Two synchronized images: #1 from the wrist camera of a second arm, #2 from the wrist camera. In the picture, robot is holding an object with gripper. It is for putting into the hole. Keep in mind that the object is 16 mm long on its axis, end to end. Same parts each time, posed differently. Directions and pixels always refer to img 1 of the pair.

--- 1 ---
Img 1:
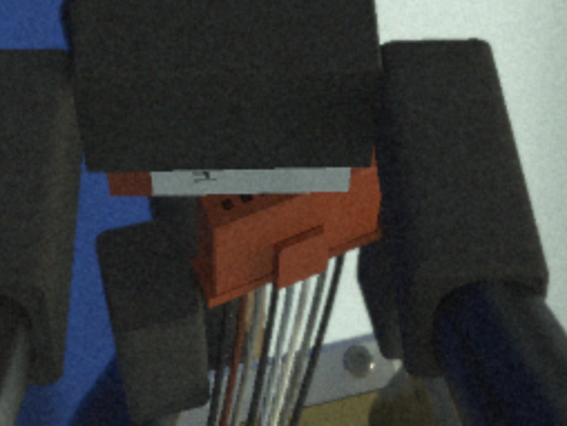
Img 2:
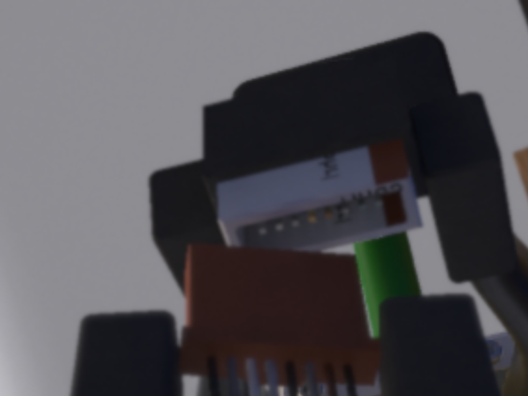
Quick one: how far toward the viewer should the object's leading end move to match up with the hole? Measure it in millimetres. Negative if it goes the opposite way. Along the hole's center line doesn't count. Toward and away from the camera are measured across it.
0.4
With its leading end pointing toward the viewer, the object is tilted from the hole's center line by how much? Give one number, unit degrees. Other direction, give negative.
-1
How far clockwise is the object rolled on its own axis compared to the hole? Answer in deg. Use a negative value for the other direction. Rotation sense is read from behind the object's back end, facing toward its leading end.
22
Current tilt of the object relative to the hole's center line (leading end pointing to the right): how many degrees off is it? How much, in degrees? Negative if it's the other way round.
1
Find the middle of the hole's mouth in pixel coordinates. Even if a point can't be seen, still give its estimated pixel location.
(228, 158)
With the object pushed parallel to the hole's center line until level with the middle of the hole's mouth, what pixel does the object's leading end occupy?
(292, 156)
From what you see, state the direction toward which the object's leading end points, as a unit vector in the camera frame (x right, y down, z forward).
[-0.02, -0.65, -0.76]

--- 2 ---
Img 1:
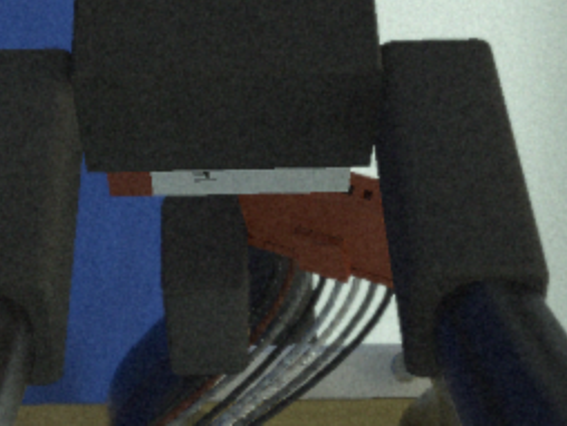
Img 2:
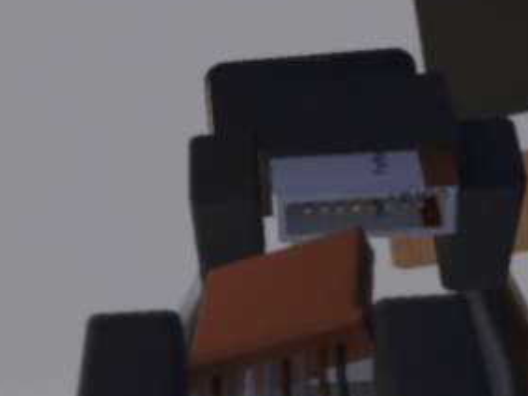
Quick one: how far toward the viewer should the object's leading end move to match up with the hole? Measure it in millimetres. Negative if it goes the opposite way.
4.7
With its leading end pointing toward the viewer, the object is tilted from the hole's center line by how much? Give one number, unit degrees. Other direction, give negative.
1
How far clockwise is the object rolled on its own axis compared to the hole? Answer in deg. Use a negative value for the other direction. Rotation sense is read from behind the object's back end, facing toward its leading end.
-23
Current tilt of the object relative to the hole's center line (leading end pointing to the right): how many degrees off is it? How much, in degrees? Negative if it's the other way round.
-7
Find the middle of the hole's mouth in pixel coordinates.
(228, 158)
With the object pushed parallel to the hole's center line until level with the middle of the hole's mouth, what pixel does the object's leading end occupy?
(326, 119)
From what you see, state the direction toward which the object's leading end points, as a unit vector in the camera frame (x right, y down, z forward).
[-0.16, -0.63, -0.76]
